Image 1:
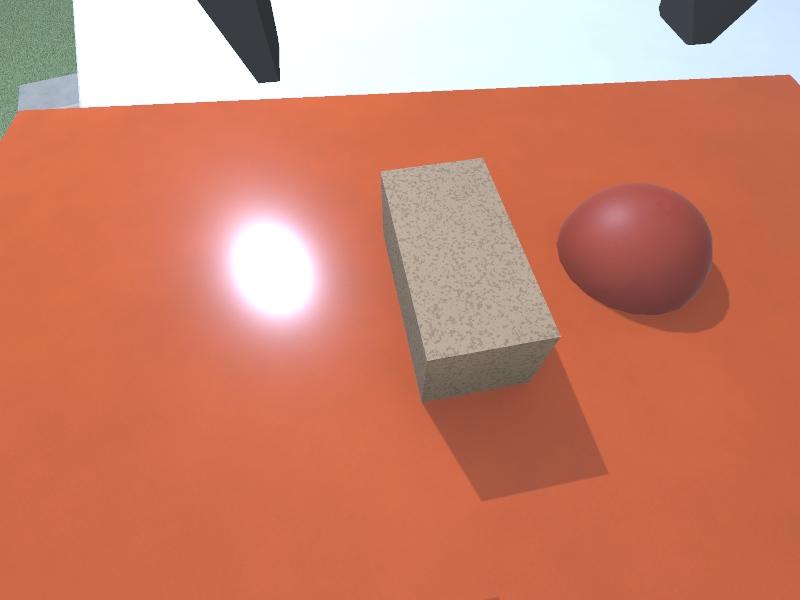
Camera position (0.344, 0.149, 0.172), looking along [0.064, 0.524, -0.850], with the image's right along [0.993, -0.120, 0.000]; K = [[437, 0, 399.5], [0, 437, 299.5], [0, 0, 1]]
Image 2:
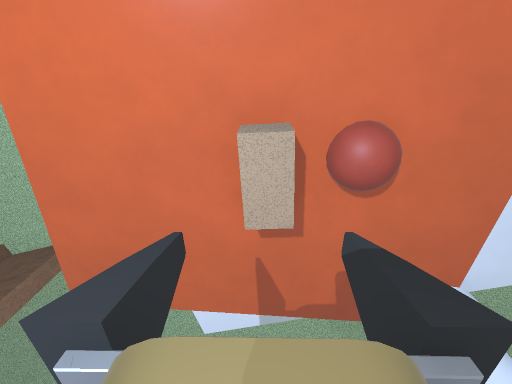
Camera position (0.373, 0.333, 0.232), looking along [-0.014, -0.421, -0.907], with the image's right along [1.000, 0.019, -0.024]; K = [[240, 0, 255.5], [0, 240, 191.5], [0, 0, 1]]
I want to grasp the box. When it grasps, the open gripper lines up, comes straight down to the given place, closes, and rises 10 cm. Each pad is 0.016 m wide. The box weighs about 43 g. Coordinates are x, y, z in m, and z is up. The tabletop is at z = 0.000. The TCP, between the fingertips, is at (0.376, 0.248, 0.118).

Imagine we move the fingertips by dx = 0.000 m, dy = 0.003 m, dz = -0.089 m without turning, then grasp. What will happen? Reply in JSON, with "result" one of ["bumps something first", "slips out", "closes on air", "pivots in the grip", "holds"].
{"result": "holds"}

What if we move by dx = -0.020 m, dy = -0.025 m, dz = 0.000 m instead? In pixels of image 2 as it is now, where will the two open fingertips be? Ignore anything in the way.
(156, 274) and (303, 275)

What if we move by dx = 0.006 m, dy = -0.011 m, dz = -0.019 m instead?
(203, 238) and (340, 239)
